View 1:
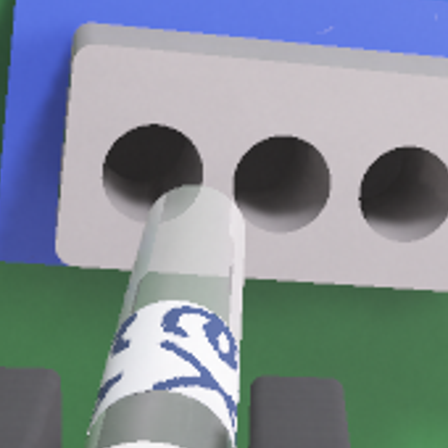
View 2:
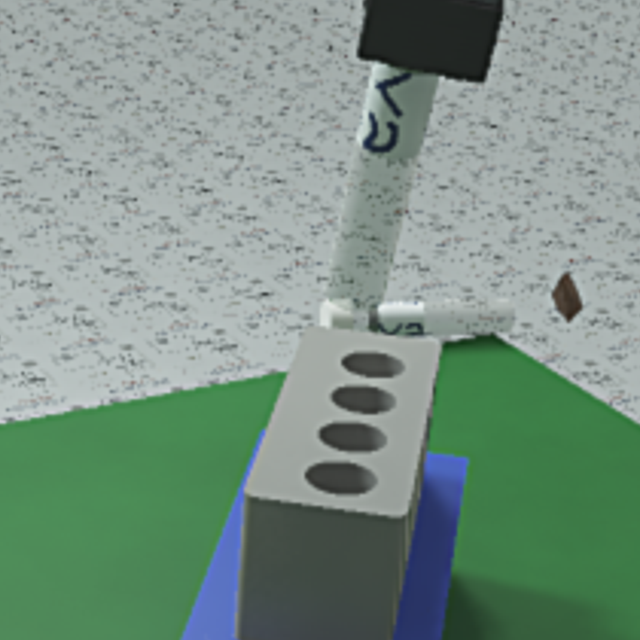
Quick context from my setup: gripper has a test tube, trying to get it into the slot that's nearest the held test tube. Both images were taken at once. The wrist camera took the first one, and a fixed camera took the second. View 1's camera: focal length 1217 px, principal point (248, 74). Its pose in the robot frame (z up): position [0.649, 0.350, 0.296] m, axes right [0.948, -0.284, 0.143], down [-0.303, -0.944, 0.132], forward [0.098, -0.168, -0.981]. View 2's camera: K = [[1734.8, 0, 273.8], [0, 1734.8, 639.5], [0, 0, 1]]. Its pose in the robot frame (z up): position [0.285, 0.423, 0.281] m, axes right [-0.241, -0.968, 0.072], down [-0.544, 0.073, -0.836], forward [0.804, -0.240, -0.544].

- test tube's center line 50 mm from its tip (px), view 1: (167, 409)
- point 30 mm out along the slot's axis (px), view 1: (165, 215)
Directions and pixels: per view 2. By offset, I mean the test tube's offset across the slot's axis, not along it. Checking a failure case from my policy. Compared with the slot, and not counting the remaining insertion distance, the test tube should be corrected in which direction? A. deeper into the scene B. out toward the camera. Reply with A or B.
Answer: B
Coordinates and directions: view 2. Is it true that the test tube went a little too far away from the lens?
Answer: Yes
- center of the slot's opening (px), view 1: (153, 174)
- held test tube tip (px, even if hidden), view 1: (195, 230)
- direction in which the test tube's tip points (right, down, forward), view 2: [-0.17, 0.73, 0.67]
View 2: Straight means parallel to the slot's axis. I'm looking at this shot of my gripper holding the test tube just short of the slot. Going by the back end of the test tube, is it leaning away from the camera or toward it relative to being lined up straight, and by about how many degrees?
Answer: Toward the camera, 9°
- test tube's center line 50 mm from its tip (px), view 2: (399, 98)
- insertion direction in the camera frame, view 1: [-0.14, -0.13, 0.98]
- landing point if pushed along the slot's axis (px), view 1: (169, 164)
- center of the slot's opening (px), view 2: (341, 477)
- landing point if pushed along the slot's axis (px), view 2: (334, 471)
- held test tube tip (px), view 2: (352, 297)
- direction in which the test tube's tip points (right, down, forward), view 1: [0.02, -0.24, 0.97]
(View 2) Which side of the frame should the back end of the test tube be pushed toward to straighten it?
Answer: Left
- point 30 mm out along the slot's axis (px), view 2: (353, 366)
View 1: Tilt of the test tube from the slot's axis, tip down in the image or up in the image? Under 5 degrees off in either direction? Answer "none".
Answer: up
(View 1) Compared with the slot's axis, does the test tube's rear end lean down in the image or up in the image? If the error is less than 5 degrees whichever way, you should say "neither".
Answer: down
